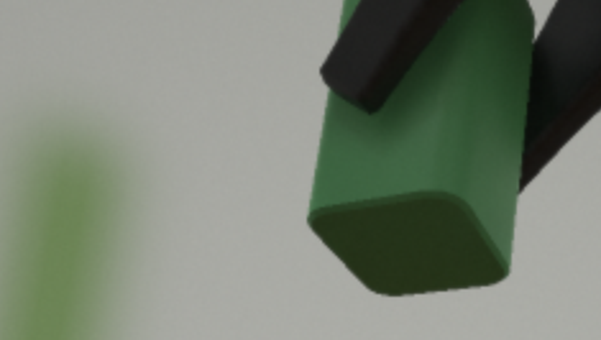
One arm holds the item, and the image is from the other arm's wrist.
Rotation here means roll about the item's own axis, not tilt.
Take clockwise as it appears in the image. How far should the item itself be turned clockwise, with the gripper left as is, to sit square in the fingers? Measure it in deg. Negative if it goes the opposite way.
-9
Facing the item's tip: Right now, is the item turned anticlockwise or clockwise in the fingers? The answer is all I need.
clockwise
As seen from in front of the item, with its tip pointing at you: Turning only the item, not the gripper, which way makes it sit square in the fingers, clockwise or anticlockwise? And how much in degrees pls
9 degrees anticlockwise
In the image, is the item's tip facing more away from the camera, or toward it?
toward
